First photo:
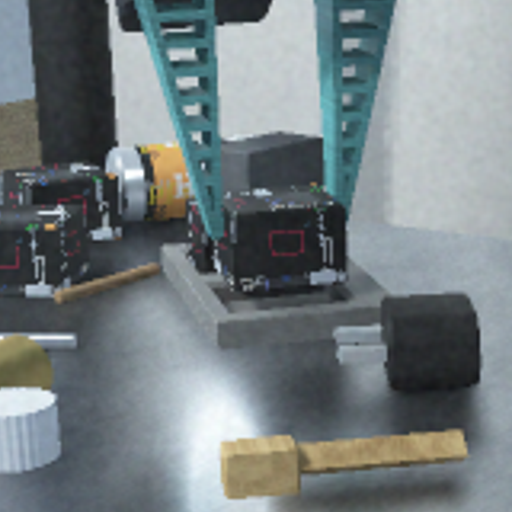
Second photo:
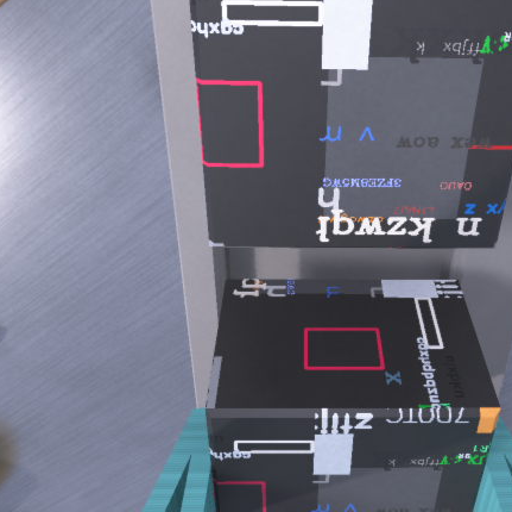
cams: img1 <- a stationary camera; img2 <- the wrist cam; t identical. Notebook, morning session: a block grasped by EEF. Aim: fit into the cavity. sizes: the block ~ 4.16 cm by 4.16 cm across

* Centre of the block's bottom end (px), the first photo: (279, 275)
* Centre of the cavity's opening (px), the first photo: (280, 291)
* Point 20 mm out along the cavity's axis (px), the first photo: (278, 238)
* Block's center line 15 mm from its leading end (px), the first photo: (277, 235)
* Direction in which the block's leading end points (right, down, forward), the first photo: [0.03, 0.95, 0.30]
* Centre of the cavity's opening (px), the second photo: (335, 338)
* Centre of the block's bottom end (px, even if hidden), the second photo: (337, 357)
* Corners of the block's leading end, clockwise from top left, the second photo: (231, 279), (451, 280), (426, 423), (240, 423)
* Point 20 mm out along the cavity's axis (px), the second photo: (341, 423)
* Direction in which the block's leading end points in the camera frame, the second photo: [-0.02, -0.51, 0.86]
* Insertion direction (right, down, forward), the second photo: [-0.02, -0.51, 0.86]
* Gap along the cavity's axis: 5.8 mm
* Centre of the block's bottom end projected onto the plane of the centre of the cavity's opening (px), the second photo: (336, 335)
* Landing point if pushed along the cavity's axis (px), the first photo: (280, 290)
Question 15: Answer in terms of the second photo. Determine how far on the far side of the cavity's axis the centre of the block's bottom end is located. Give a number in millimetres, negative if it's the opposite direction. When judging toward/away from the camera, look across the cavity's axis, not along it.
-0.9
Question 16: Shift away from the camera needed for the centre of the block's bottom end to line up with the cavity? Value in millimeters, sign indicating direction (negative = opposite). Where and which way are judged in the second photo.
0.9
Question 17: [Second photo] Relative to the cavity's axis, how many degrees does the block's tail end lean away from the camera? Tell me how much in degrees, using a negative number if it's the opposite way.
0
